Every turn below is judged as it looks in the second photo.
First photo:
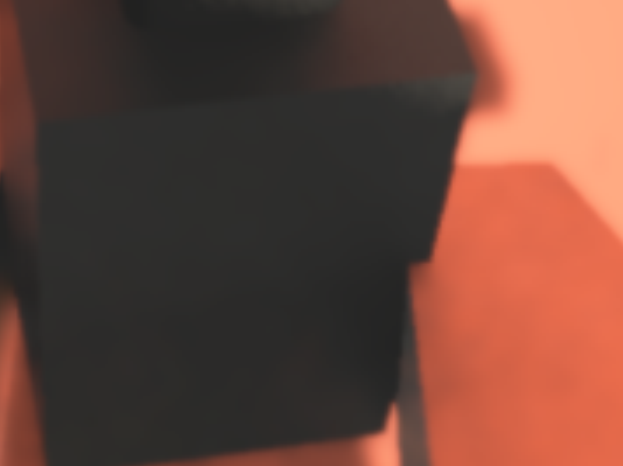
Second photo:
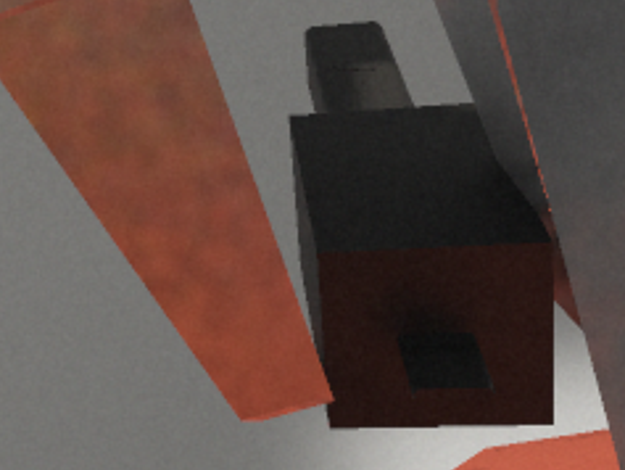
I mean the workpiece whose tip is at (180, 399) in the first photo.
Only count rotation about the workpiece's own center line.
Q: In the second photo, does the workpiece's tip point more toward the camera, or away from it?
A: toward

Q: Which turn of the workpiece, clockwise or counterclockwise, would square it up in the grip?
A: counterclockwise

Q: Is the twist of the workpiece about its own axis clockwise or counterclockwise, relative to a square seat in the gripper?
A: clockwise
